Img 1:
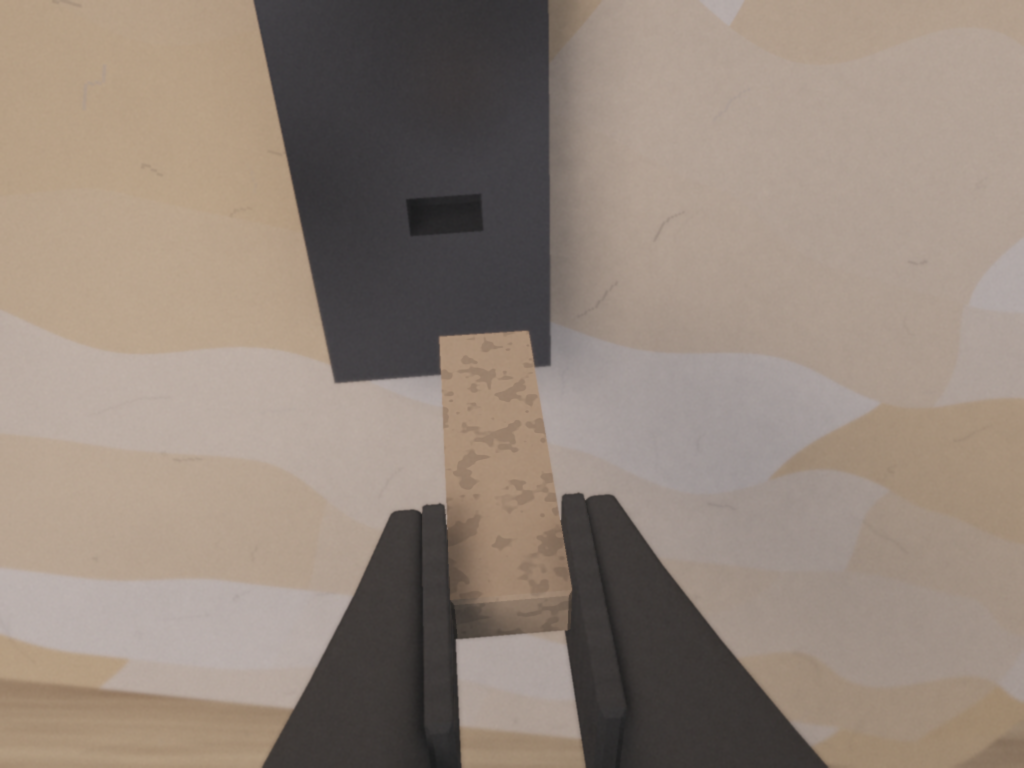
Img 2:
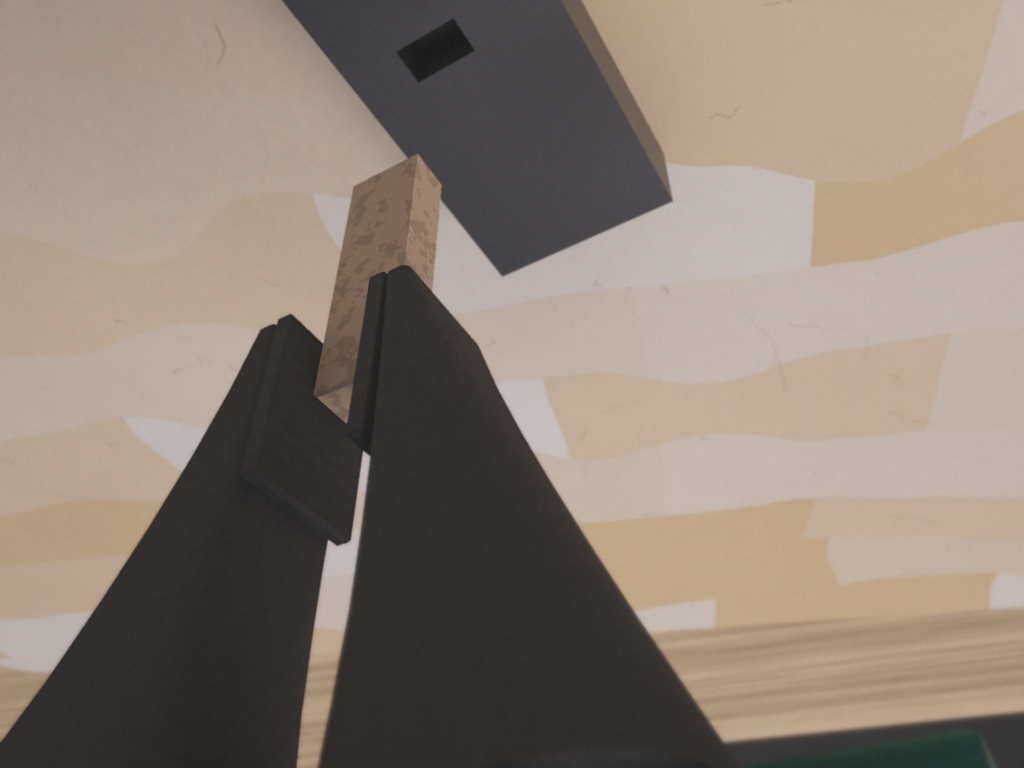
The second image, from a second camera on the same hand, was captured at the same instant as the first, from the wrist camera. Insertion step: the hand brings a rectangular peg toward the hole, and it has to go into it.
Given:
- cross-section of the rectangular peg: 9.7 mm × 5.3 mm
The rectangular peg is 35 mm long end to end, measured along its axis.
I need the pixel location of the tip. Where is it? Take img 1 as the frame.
(484, 351)
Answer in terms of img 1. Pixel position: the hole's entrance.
(445, 215)
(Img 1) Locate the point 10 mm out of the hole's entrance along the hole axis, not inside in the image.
(447, 254)
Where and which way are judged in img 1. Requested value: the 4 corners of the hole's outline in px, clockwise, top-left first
(405, 199), (481, 193), (483, 231), (410, 236)
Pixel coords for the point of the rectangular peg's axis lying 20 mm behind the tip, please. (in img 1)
(498, 482)
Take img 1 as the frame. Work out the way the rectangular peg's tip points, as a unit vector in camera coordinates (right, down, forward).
[-0.09, -0.64, 0.76]
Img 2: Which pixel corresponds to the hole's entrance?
(435, 51)
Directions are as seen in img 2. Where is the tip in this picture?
(397, 184)
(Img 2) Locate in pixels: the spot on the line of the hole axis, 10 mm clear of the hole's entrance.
(431, 87)
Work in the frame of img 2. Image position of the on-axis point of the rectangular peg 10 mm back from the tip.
(390, 235)
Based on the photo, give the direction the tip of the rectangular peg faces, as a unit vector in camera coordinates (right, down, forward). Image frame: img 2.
[0.00, -0.75, 0.66]
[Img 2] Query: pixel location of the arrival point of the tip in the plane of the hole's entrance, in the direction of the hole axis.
(414, 60)
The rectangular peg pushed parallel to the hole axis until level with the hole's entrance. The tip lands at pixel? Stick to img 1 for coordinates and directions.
(470, 215)
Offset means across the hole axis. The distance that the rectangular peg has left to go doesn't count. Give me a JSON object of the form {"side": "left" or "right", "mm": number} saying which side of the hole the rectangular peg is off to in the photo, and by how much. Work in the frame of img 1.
{"side": "right", "mm": 3.5}
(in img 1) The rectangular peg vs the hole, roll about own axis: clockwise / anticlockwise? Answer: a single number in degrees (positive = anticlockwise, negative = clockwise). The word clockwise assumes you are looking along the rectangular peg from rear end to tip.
-1
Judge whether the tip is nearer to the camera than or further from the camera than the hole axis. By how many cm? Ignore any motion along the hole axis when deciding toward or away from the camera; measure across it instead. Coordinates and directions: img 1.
0.03 cm further
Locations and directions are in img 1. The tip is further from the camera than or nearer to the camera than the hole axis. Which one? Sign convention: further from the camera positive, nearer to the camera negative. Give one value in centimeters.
0.03
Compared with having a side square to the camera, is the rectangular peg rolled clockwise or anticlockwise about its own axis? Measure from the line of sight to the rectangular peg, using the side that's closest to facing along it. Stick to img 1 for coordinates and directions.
Clockwise
